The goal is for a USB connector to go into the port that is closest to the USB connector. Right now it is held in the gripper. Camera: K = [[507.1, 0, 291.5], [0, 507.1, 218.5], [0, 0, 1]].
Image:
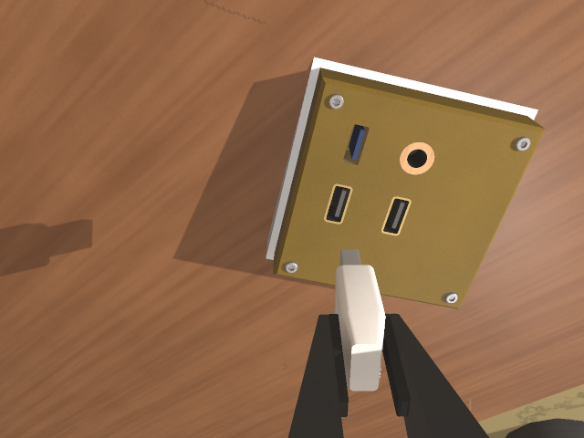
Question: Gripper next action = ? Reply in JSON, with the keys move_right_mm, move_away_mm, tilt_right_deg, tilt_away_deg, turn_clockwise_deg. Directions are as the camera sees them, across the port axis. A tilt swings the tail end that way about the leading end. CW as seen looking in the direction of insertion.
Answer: {"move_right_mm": 0.2, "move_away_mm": 0.1, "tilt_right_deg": 0, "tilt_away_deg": 0, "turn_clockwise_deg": 14}
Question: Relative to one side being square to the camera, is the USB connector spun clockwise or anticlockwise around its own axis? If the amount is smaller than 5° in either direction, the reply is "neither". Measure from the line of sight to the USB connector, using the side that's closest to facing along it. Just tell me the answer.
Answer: clockwise
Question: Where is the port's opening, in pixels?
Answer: (338, 204)
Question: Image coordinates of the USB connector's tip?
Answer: (348, 268)
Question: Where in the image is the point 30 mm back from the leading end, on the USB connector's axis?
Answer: (362, 350)
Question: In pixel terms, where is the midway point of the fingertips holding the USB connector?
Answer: (357, 320)
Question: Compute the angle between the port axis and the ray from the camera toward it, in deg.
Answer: 26.8°
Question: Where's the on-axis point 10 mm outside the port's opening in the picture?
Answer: (340, 219)
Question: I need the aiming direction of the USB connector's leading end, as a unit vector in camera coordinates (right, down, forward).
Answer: [0.00, -0.47, 0.88]
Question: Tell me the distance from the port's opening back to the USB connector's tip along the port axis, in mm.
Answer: 37 mm
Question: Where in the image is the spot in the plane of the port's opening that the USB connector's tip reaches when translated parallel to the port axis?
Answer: (337, 204)
